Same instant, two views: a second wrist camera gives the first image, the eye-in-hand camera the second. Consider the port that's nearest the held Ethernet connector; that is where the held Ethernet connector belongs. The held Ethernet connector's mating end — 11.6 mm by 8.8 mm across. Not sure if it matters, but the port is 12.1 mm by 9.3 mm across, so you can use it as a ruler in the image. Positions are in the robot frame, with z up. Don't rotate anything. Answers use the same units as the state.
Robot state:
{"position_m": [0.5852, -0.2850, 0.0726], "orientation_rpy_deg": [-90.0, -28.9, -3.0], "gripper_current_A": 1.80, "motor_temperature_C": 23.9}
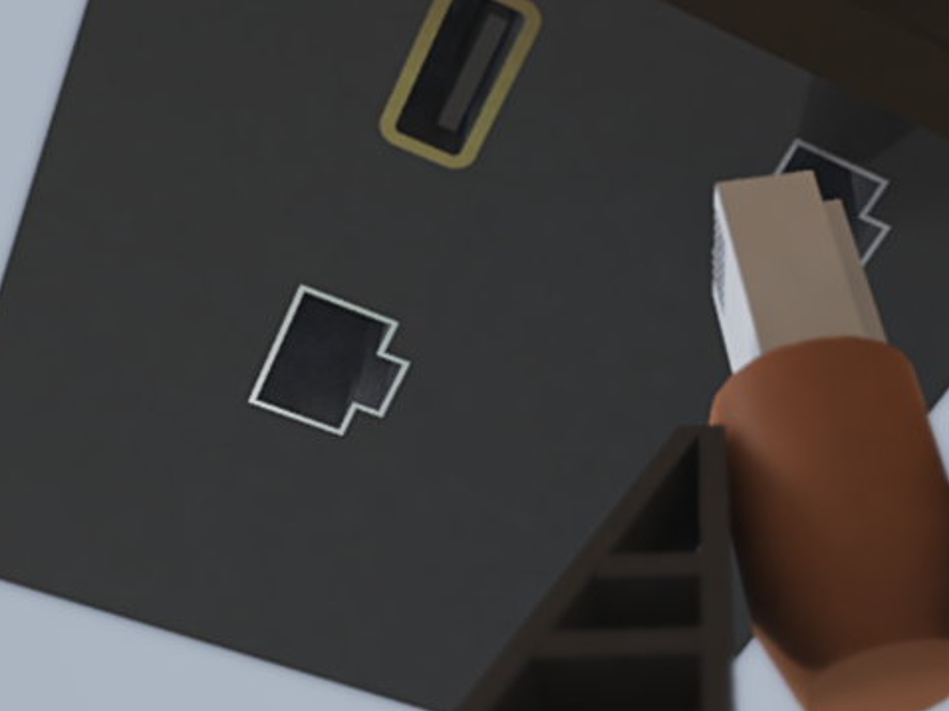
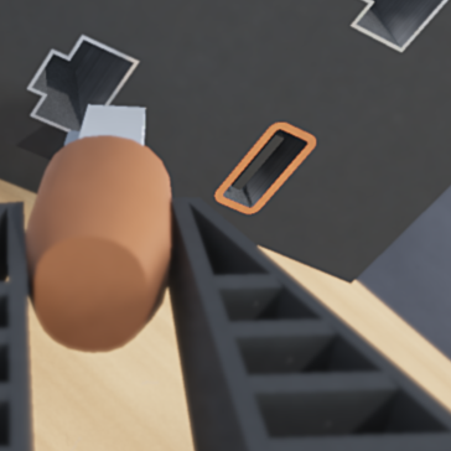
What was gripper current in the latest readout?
1.80 A
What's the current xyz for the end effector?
[0.5852, -0.2850, 0.0726]
